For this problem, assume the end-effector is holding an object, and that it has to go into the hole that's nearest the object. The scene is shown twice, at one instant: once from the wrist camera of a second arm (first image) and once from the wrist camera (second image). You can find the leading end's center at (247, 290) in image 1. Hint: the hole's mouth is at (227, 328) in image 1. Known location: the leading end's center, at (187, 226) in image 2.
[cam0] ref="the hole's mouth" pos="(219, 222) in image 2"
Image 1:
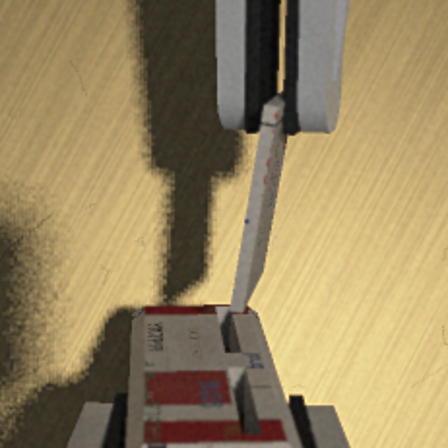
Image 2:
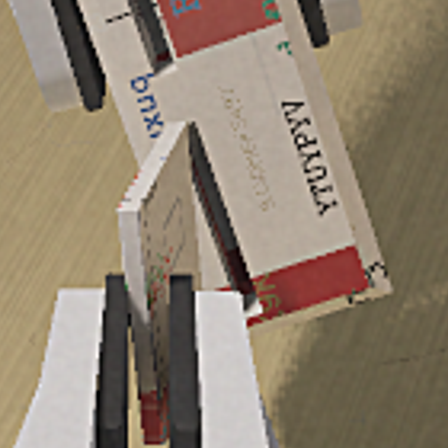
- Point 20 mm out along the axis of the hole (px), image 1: (229, 213)
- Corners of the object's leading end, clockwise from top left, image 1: (251, 270), (263, 272), (242, 314), (229, 311)
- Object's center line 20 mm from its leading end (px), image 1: (268, 172)
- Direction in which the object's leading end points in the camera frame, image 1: [-0.15, 0.93, 0.35]
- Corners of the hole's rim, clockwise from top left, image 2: (173, 128), (195, 121), (263, 312), (241, 319)
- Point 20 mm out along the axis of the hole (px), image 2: (223, 278)
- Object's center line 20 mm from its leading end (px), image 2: (160, 287)
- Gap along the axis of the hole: 7.6 mm
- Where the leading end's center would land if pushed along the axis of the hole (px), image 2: (186, 206)
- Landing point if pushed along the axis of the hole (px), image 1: (246, 334)

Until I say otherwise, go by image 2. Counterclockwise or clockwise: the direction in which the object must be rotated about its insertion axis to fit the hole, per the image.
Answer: counterclockwise

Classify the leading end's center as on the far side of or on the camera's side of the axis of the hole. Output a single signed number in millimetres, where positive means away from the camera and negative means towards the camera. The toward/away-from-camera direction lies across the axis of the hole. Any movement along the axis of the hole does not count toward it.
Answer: -2.1

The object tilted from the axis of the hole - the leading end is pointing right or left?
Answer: Right

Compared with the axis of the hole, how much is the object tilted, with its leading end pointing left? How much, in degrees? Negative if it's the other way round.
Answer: -8

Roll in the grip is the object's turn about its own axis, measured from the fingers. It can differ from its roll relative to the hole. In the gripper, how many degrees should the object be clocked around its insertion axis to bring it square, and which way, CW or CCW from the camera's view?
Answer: 7° CW

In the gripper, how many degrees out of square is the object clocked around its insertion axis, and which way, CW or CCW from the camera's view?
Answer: 7° CCW
